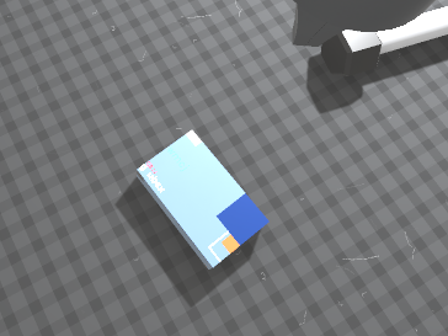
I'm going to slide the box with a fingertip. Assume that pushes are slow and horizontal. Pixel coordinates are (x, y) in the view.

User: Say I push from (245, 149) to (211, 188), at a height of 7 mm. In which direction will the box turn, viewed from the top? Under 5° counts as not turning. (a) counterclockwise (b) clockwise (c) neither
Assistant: c
